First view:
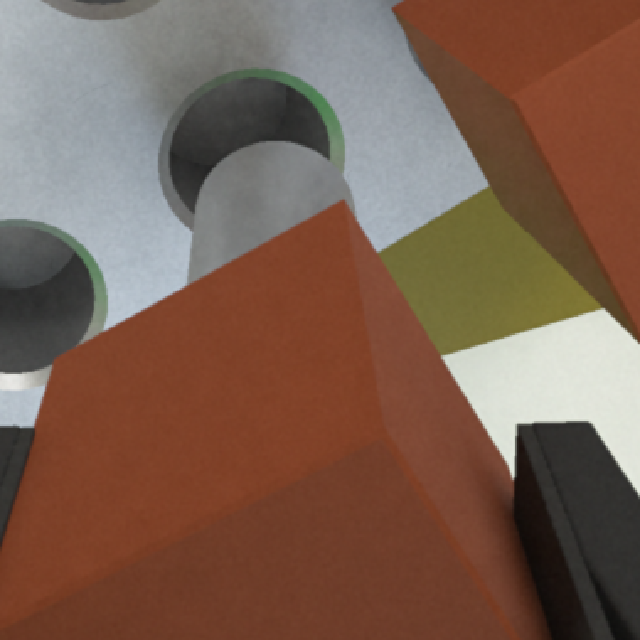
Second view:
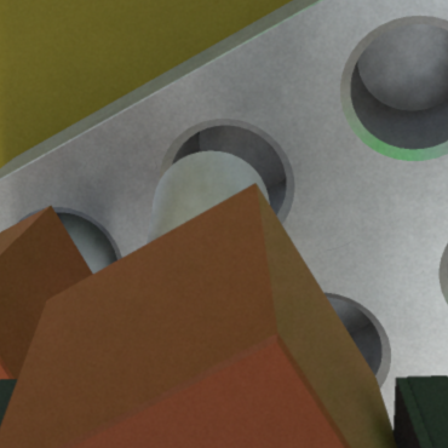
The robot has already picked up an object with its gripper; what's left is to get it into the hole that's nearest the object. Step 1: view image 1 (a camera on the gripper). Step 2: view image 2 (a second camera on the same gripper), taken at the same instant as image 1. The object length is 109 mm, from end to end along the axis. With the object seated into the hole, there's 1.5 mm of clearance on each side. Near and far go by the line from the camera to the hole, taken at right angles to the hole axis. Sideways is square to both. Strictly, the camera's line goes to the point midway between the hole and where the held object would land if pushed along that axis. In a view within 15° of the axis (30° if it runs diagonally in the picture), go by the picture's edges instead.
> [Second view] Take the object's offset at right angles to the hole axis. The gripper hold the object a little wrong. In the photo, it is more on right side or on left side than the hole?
Left side

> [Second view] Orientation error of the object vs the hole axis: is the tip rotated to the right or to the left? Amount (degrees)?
9° left

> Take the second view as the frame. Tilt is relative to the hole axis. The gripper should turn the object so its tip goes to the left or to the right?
So the tip goes to the right.

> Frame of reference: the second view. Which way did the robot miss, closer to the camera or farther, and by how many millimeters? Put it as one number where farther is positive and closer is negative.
-1.7 mm

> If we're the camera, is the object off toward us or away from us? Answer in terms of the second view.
toward us

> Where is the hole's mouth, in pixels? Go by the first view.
(252,160)

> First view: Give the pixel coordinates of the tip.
(274,212)

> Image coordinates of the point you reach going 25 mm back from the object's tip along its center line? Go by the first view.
(277,278)

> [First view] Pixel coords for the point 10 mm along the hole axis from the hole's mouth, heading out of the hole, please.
(263,180)

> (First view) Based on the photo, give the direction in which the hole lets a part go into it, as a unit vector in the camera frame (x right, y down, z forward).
[-0.11, -0.32, 0.94]

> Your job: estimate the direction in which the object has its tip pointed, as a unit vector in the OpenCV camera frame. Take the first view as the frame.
[0.07, -0.32, 0.94]

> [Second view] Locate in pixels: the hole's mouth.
(225,185)

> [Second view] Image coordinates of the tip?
(210,203)

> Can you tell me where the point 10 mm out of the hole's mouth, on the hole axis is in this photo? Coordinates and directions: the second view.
(218,199)

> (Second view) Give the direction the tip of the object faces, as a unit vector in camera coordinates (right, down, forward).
[0.07, -0.32, 0.94]

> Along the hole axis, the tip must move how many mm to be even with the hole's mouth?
18.8 mm

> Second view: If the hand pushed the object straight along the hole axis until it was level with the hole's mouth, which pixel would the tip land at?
(225,176)

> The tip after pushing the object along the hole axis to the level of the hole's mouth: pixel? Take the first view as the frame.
(252,172)
